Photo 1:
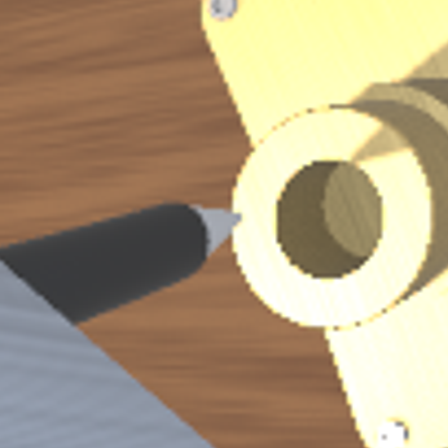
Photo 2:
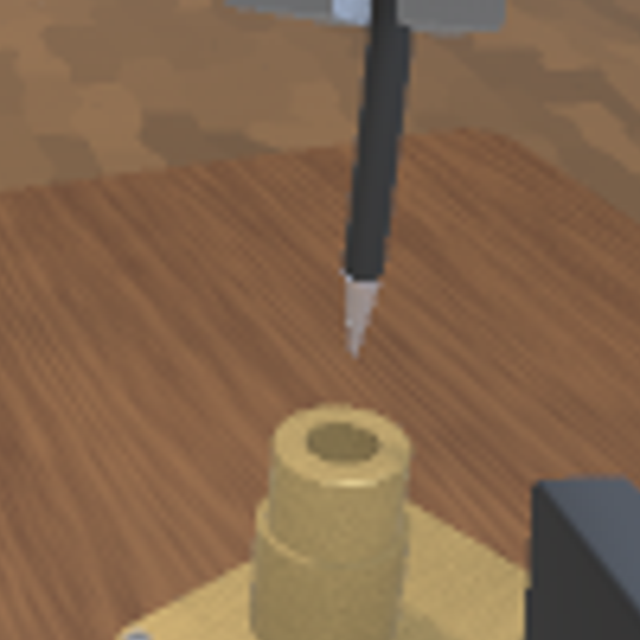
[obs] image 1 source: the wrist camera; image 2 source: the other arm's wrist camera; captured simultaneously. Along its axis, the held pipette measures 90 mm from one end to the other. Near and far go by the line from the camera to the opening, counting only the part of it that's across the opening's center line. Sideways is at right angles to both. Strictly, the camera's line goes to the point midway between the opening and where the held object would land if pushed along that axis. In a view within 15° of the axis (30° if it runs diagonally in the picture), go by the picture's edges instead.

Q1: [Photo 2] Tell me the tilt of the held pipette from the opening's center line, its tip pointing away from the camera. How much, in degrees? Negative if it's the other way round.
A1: 4
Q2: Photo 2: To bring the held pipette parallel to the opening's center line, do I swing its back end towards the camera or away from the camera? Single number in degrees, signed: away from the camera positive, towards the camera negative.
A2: 4
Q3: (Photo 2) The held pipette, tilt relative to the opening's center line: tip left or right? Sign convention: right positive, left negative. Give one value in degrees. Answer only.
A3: -1
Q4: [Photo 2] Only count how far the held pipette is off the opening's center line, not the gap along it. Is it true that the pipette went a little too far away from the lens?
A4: Yes
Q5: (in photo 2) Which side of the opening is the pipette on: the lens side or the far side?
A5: the far side
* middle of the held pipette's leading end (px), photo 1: (238, 217)
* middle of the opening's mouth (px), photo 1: (328, 219)
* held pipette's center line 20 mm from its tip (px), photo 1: (163, 245)
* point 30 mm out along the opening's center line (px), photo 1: (216, 257)
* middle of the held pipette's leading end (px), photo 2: (352, 353)
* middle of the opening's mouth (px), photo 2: (342, 442)
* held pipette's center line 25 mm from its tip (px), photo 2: (367, 234)
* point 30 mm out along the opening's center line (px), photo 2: (357, 298)
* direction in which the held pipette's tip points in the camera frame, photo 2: [-0.05, 0.85, 0.52]
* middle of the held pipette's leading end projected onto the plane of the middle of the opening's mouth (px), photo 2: (344, 429)
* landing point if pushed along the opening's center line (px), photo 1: (296, 201)
